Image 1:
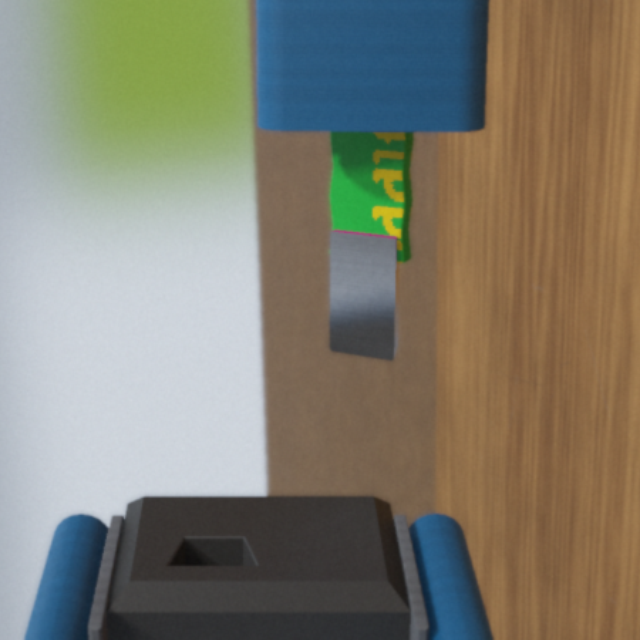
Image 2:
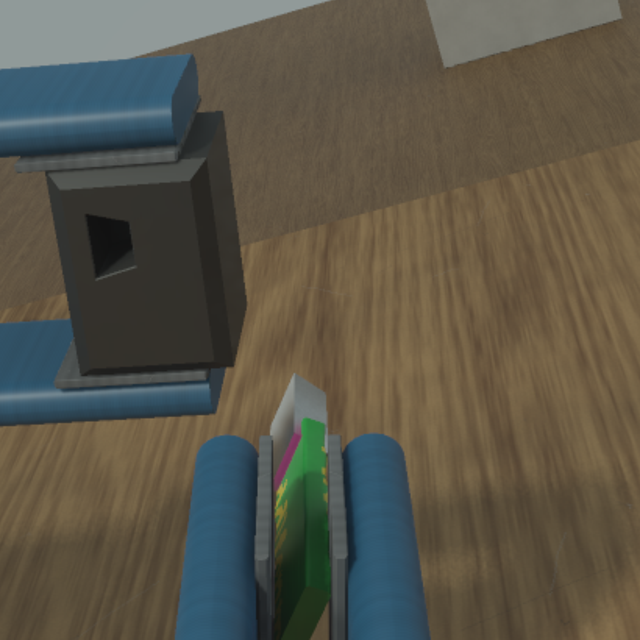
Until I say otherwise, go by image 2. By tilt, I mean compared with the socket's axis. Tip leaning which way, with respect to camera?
Away from the camera.
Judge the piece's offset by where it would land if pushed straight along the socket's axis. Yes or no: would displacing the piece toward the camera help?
Yes
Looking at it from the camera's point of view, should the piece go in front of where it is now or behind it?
front
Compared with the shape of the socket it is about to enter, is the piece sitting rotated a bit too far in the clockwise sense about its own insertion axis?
Yes
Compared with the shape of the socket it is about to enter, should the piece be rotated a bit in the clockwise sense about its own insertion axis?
No
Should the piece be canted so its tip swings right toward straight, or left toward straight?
Right
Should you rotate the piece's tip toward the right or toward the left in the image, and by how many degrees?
Toward the right, 3°
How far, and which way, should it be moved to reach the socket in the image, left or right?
27.8 mm left
